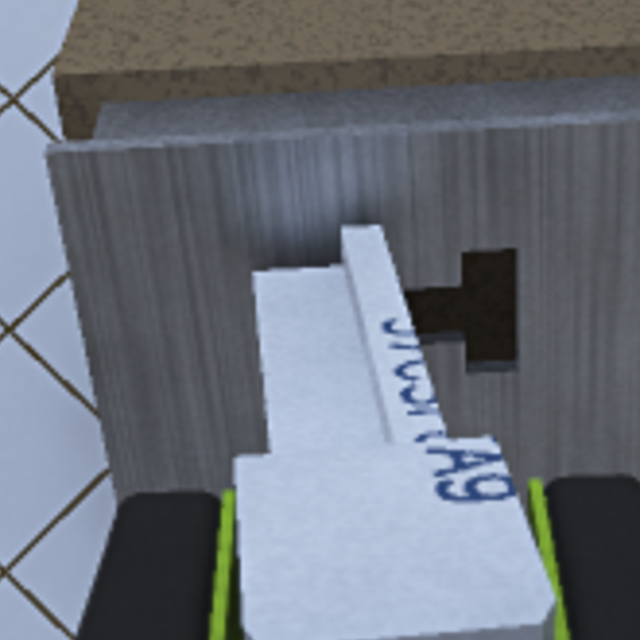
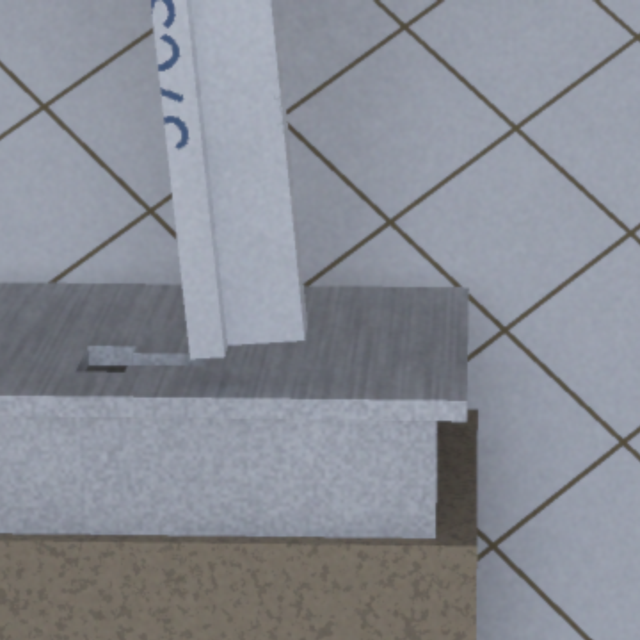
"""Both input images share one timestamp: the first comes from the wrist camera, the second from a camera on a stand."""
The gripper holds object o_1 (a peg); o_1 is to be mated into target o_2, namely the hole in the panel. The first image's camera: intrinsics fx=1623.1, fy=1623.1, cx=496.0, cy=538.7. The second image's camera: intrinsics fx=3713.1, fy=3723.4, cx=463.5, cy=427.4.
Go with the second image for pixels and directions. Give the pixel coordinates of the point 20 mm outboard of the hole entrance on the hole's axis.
(142, 196)

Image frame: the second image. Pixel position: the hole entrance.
(144, 359)

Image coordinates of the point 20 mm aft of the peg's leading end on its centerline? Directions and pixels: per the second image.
(234, 177)

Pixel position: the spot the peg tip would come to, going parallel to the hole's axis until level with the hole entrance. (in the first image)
(319, 271)

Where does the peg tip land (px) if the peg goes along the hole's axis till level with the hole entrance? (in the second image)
(251, 371)

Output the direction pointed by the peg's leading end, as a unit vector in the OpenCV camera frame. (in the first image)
[-0.16, -0.49, 0.86]

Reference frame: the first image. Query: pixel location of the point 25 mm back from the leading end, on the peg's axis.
(338, 388)

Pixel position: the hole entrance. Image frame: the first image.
(448, 315)

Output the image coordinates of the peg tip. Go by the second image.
(251, 336)

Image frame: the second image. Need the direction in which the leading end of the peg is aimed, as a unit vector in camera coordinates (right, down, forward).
[0.08, 0.93, 0.35]

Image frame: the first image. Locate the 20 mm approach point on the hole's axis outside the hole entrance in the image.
(459, 415)

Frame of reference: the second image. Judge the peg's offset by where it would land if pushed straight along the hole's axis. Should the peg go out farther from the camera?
Yes

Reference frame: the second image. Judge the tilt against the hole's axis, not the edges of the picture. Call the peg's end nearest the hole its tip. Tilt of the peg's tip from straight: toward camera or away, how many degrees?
Away, 7.3°

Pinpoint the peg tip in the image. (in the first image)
(319, 291)

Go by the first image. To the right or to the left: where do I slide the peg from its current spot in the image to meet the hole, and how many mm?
To the right, 14 mm

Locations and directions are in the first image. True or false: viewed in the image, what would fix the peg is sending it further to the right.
True
